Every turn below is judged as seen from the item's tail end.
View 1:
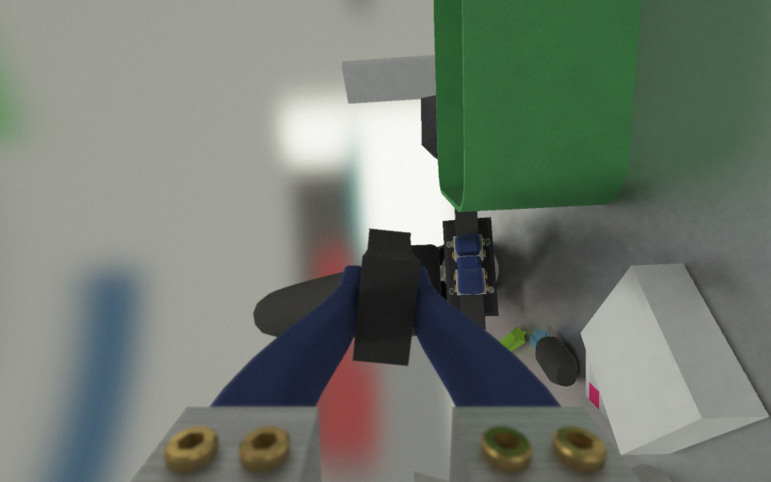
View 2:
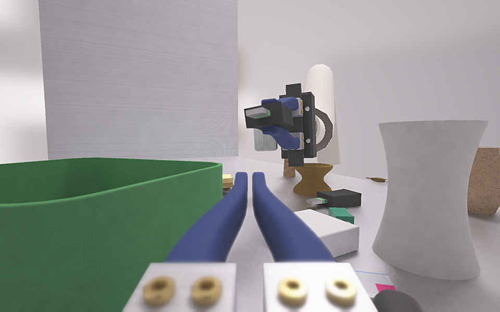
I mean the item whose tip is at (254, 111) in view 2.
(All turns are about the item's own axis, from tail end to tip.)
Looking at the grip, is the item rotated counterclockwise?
No
